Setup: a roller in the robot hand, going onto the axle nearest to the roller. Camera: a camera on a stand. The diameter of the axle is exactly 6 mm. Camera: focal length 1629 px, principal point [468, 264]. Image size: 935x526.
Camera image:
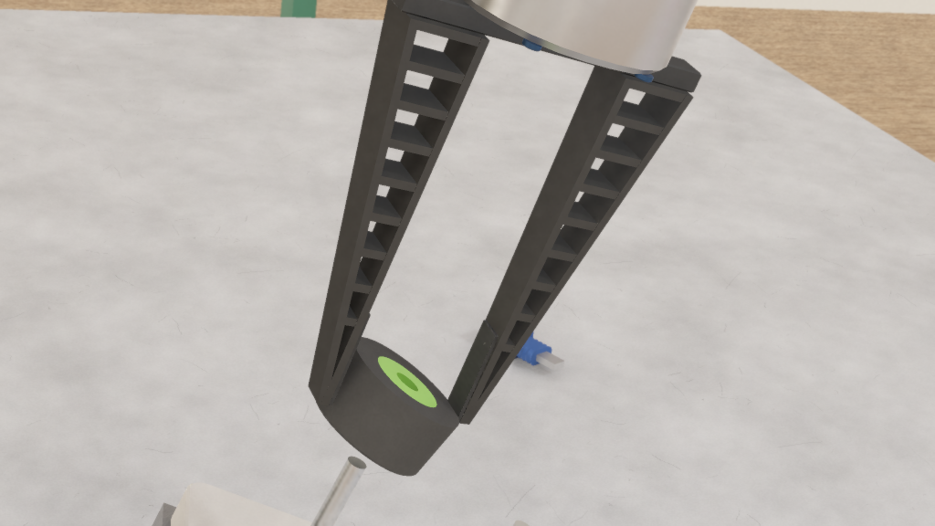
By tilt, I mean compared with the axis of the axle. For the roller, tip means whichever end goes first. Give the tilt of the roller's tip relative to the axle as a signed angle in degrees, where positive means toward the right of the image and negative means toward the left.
-11°
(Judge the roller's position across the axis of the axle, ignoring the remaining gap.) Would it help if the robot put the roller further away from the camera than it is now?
Yes
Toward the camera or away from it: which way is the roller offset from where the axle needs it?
Toward
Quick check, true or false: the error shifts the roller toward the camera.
True
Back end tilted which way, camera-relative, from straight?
Away from the camera.
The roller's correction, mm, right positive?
2 mm
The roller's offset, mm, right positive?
-2 mm
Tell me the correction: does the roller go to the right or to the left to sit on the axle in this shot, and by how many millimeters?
To the right, 2 millimeters
